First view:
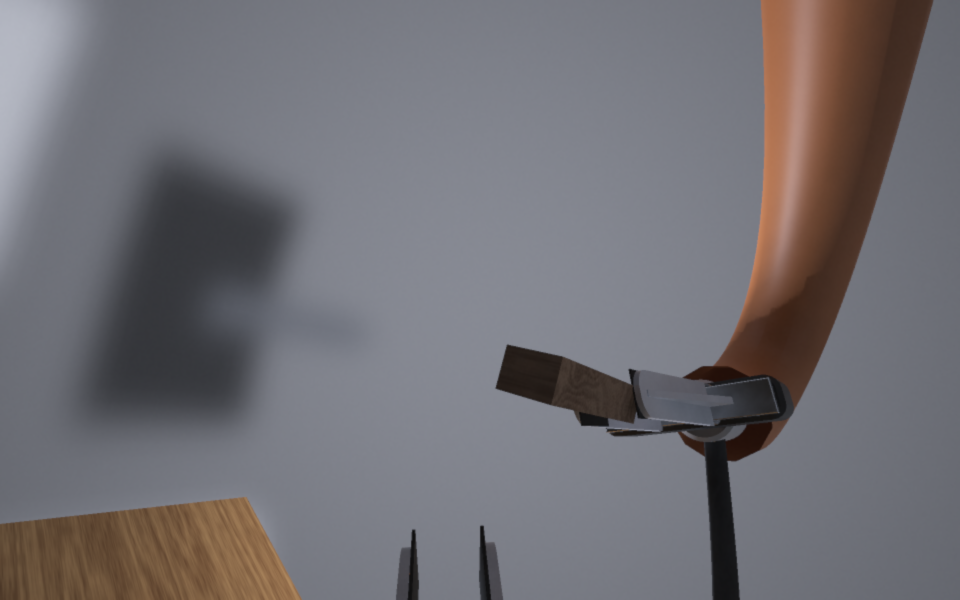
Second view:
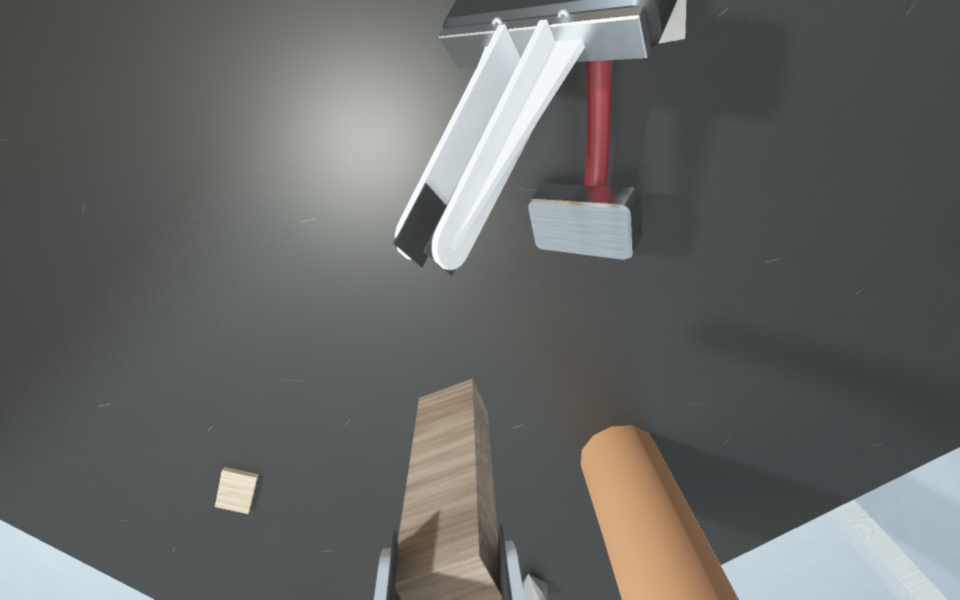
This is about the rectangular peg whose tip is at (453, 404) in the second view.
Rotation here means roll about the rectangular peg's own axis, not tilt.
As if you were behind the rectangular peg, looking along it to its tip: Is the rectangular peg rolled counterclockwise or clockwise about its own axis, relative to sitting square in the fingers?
counterclockwise

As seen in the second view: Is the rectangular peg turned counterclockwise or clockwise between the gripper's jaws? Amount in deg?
22° counterclockwise

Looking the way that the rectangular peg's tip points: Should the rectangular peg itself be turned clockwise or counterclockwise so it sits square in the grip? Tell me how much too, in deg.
22° clockwise

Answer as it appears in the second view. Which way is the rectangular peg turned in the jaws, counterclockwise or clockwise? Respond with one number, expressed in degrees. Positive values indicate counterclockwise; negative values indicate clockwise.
22
